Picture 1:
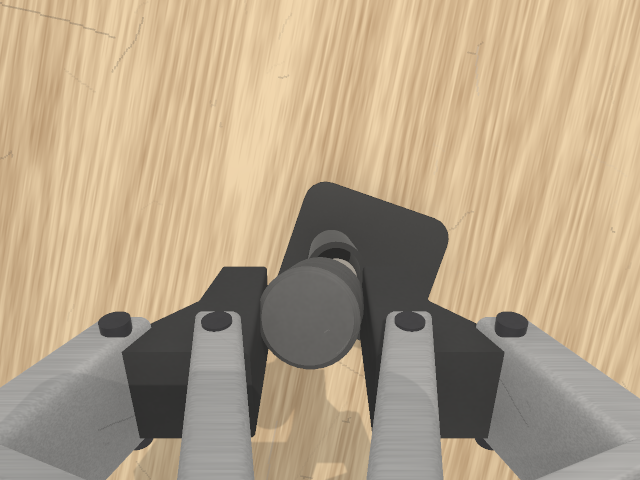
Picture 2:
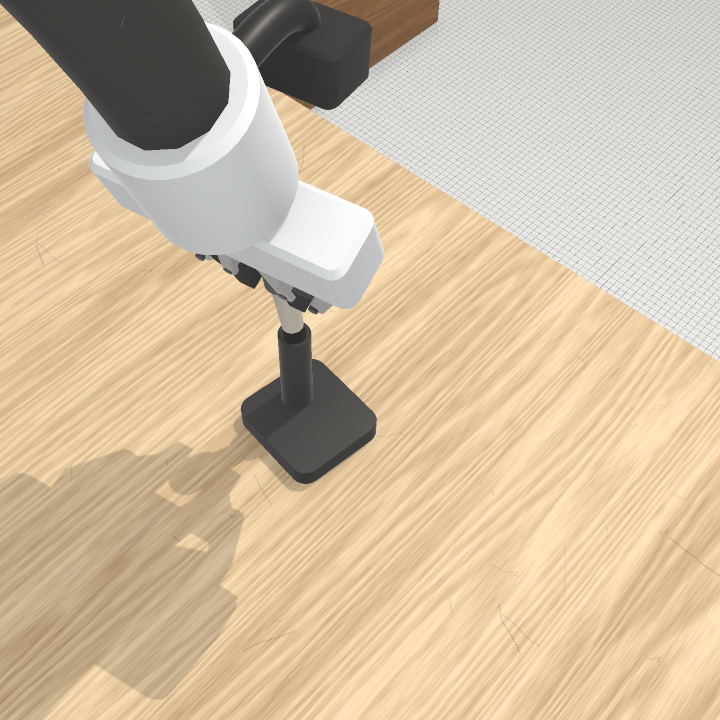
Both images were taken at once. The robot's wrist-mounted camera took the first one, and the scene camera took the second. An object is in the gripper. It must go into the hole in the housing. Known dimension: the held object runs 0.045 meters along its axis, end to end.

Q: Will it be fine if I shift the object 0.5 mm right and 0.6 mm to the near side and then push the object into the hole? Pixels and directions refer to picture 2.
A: No. That move goes the wrong way. Tilt the object's rear end 7 deg right and 5 deg to the near side, pivoting on its tip. Shift the object 0.5 mm right and 0.6 mm to the far side. Then push it straight in.
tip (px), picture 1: [336, 278]
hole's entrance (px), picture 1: [336, 271]
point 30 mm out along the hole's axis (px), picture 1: [340, 292]
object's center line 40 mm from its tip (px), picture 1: [312, 312]
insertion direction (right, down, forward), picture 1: [0.00, -0.08, 1.00]
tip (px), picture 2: [292, 325]
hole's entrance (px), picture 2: [294, 333]
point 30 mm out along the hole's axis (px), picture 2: [292, 293]
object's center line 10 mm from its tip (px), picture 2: [289, 310]
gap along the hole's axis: 7.1 mm
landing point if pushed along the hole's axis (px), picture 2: [293, 334]
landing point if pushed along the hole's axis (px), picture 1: [335, 274]
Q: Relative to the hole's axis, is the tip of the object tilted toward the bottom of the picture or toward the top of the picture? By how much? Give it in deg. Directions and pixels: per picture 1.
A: 0 deg
